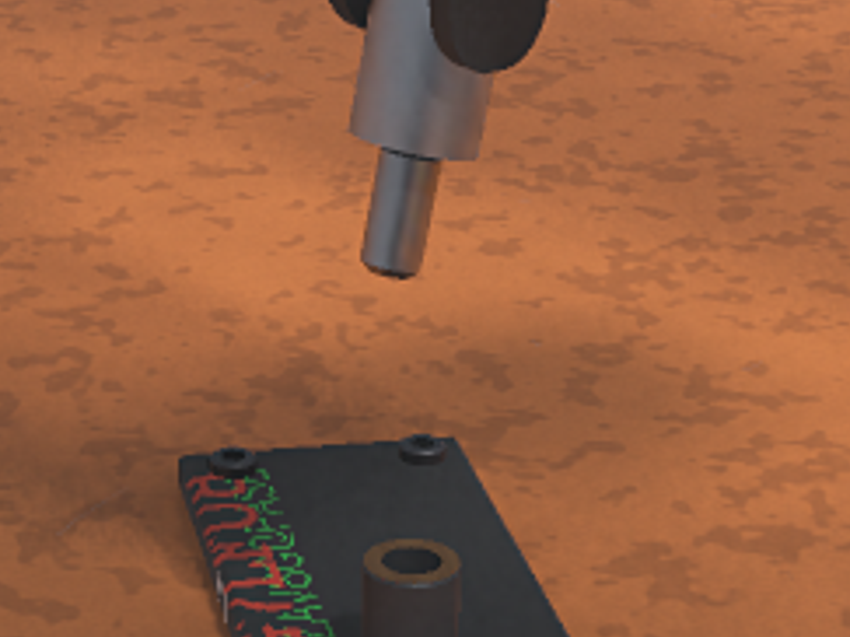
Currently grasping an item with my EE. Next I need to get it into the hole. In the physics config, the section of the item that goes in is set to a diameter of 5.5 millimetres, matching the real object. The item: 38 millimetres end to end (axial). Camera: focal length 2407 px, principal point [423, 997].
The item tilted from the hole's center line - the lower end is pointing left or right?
Left

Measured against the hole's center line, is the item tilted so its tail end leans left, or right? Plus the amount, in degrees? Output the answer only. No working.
Right, 10°

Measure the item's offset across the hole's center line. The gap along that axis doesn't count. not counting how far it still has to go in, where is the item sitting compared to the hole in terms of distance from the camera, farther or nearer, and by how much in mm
nearer, 2 mm

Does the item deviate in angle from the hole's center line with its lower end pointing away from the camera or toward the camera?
Toward

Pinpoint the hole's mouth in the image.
[411, 561]

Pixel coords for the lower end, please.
[388, 273]

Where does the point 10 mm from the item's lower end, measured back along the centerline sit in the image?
[410, 155]

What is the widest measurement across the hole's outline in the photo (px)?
60 px

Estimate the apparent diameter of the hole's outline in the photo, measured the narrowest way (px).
28 px

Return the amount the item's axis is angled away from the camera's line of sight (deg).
79°

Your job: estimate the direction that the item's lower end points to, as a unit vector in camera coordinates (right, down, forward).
[-0.20, 0.87, 0.46]

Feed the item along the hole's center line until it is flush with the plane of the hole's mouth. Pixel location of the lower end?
[382, 568]
